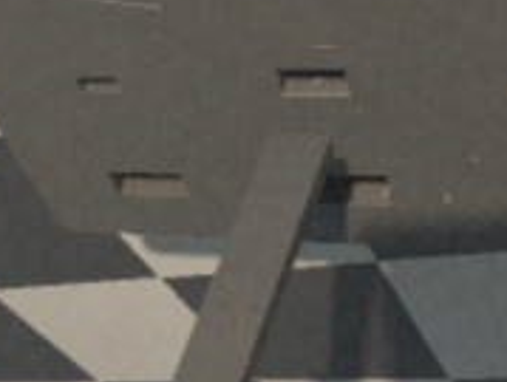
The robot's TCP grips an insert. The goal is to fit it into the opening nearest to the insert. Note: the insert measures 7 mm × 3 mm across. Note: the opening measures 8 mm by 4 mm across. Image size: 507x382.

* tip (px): (303,141)
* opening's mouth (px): (312,83)
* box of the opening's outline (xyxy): [276, 70, 348, 94]
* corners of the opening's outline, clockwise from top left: (276,71), (344,70), (348,94), (282,94)
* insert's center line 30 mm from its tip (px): (215,371)
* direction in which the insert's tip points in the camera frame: [0.34, -0.84, 0.42]
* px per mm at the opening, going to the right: 8.6
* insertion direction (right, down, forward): [0.22, -0.86, 0.47]
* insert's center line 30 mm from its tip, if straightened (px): (250,376)
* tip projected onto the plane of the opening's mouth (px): (314,90)
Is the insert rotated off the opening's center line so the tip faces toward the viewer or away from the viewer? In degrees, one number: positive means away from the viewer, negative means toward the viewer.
-3
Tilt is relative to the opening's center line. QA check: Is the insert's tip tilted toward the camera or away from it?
The tip is tilted 3° toward the camera.
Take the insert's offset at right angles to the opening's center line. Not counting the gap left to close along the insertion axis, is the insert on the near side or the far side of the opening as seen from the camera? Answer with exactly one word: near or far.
far
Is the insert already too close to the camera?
No
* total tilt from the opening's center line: 7°
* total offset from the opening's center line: 0.0013 m
